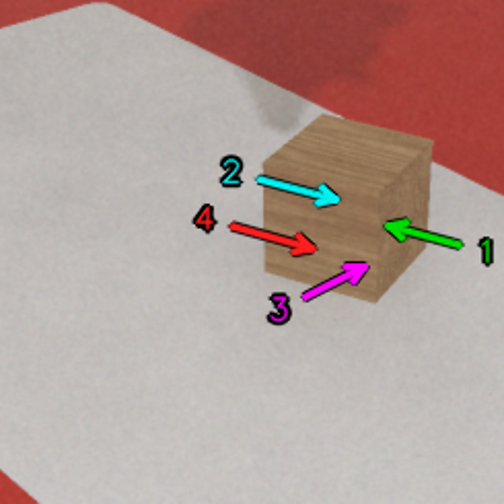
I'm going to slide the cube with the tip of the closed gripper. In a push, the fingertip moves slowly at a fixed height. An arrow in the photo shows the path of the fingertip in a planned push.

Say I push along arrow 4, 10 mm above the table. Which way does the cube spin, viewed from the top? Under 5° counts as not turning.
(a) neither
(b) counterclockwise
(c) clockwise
b

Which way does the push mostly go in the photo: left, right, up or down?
right
